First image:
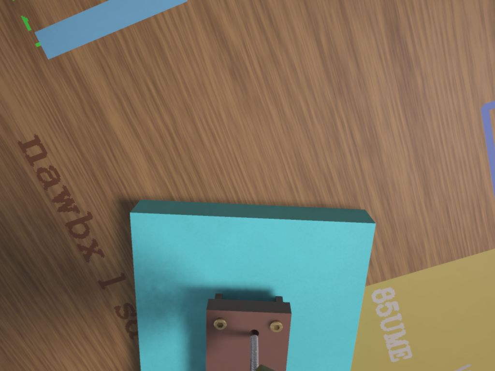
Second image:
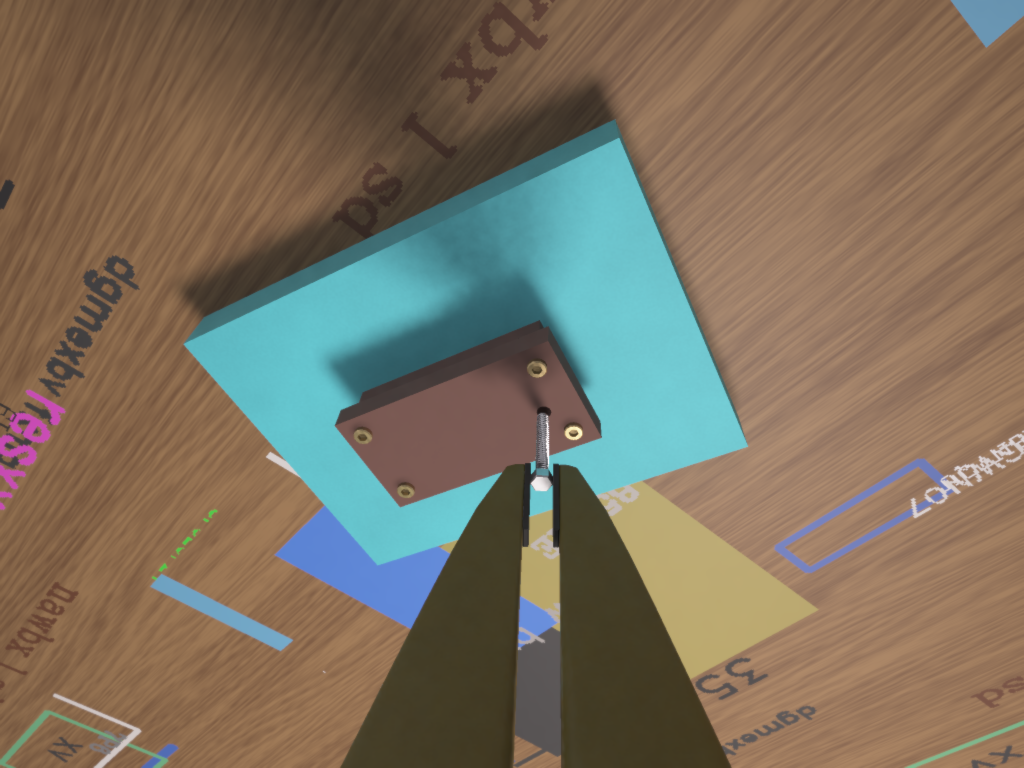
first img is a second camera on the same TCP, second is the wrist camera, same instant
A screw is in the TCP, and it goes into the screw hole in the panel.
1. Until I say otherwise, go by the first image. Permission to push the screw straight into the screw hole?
Yes. It's lined up and straight, so slide it straight in.
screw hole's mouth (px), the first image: (254, 333)
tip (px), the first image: (254, 337)
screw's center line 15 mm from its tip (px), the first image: (254, 368)
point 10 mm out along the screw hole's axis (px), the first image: (254, 353)
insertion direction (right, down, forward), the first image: [0.01, -0.32, 0.95]
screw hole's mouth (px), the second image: (543, 412)
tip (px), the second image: (542, 417)
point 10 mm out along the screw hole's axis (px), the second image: (543, 437)
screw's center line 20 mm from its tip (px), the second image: (541, 470)
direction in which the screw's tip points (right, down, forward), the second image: [0.04, -0.57, 0.82]
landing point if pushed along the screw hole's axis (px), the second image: (542, 412)
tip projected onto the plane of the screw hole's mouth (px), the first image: (254, 334)

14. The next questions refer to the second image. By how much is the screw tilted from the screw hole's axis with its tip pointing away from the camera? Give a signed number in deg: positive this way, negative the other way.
1

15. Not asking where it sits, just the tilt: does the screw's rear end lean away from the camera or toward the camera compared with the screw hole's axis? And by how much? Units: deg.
toward, 1 degree
